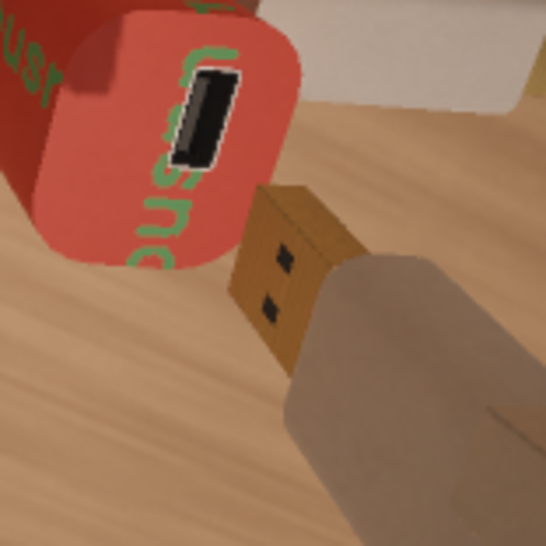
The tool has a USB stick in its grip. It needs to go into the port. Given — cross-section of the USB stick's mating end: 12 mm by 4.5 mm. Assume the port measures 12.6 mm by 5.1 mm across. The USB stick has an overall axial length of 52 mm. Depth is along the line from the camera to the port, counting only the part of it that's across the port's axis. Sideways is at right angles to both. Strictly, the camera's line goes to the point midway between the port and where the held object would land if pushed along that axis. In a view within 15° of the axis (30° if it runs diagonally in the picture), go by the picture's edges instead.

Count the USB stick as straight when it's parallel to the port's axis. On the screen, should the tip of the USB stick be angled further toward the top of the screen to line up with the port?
No

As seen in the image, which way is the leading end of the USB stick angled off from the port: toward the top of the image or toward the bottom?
top

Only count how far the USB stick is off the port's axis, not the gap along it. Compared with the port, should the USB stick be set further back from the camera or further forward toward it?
Further back

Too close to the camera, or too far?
Too close.

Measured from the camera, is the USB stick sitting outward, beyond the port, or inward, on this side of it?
Inward

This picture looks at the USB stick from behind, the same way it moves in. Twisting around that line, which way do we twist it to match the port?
Clockwise.
